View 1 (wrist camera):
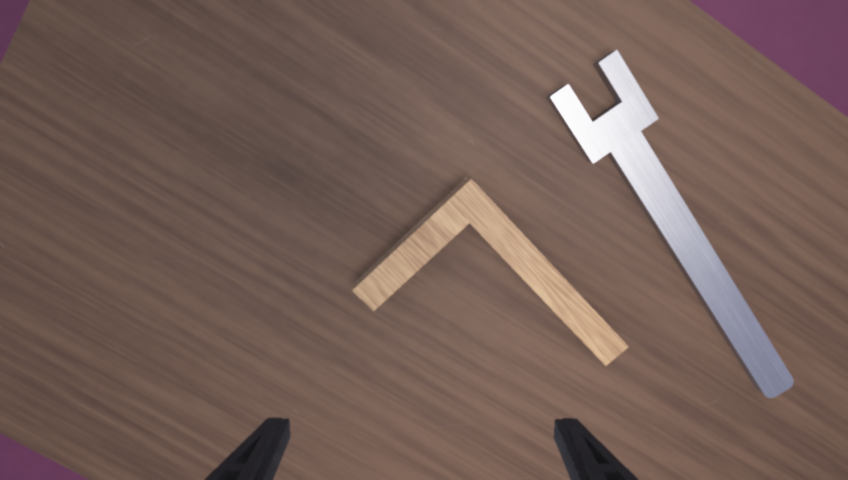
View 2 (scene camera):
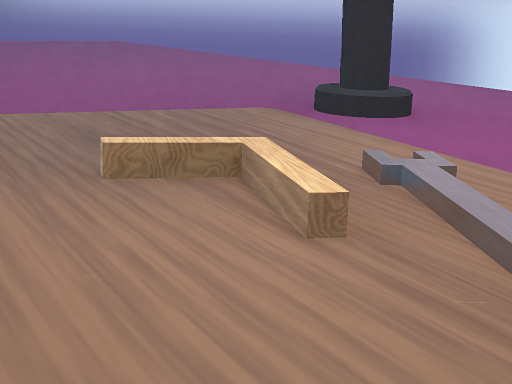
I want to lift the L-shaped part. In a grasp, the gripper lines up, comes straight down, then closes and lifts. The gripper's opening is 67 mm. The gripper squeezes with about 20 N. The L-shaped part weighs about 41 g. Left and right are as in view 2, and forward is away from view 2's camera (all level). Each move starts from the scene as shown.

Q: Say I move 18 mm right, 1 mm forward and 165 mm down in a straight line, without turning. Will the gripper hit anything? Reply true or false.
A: false

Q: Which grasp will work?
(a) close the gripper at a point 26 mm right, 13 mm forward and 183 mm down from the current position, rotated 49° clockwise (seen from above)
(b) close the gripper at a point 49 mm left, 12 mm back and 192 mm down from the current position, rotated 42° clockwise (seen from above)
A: (a)

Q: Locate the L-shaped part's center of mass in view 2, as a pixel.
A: (240, 171)
